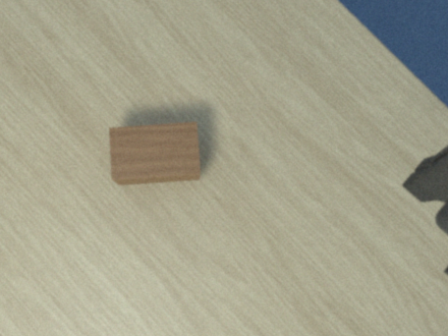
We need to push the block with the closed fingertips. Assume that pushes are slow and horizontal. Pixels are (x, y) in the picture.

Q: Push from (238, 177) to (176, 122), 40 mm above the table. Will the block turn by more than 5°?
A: Yes.
